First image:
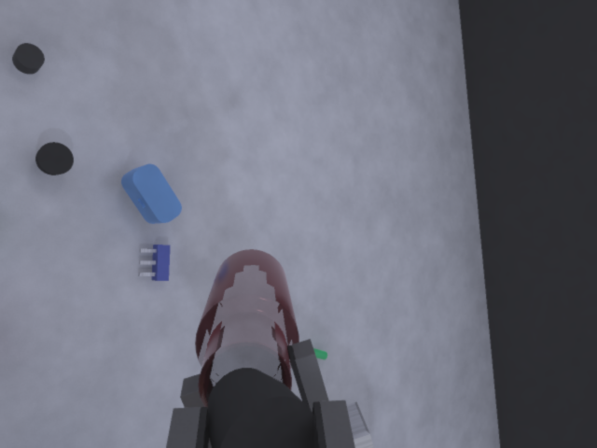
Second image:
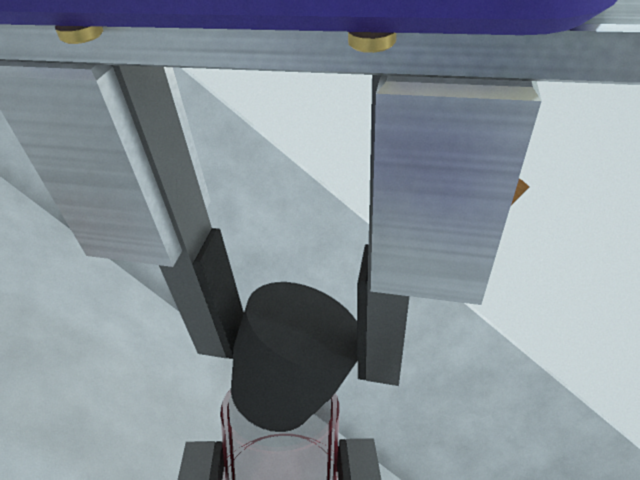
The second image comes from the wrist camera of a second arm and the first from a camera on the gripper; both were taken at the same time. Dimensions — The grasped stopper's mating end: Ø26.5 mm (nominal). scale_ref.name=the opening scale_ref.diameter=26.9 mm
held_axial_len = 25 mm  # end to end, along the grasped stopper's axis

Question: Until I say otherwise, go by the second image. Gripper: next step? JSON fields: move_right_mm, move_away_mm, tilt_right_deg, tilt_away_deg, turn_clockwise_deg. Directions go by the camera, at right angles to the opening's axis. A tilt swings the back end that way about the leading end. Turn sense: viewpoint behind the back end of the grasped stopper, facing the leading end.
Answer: {"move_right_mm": 2.1, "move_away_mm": 1.5, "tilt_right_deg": -20, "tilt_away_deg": 7, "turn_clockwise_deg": 0}
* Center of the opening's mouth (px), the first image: [245, 385]
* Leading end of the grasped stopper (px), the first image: [240, 399]
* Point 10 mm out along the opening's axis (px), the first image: [244, 402]
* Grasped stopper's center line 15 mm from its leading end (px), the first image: [257, 426]
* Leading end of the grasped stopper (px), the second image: [271, 395]
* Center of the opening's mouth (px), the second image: [280, 404]
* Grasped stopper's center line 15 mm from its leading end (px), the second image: [292, 352]
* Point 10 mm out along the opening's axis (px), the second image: [279, 373]
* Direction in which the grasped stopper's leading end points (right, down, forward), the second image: [-0.36, 0.82, 0.45]
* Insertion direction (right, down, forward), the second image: [-0.02, 0.92, 0.40]
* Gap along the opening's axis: 4.5 mm
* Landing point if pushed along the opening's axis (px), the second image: [272, 409]
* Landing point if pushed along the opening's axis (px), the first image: [240, 391]
